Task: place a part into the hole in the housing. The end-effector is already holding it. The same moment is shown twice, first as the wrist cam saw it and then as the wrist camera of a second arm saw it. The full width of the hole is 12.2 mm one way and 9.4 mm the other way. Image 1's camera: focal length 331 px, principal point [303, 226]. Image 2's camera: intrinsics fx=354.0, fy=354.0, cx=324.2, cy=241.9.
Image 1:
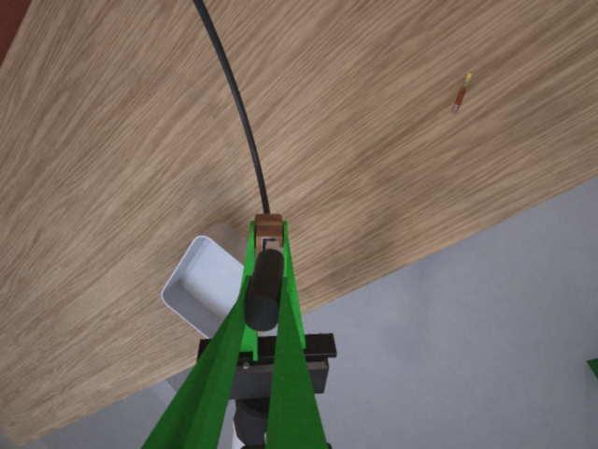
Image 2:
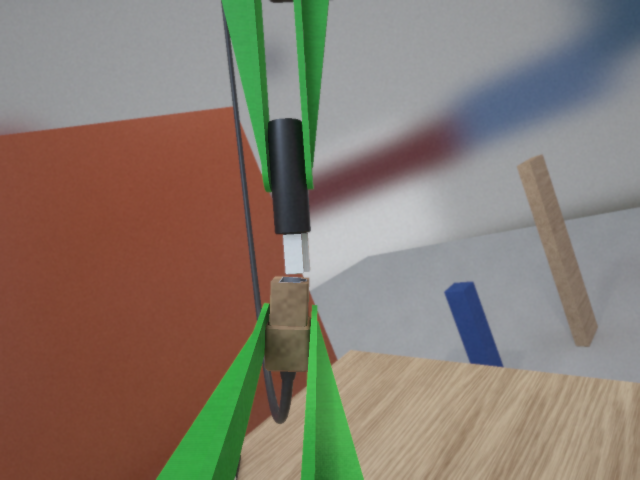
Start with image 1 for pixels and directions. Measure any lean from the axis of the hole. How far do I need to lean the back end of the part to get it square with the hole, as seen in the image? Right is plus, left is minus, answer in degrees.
5.8°

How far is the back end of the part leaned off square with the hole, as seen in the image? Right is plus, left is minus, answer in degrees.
-5.8°

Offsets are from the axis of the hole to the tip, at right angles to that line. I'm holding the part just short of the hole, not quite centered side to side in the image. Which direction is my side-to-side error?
Rightward.

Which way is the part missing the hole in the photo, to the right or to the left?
It's missing it to the right.

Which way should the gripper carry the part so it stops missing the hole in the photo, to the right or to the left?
It should carry it to the left.

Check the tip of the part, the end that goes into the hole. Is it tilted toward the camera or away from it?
Away from it

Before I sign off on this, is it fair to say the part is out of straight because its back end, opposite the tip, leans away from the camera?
No
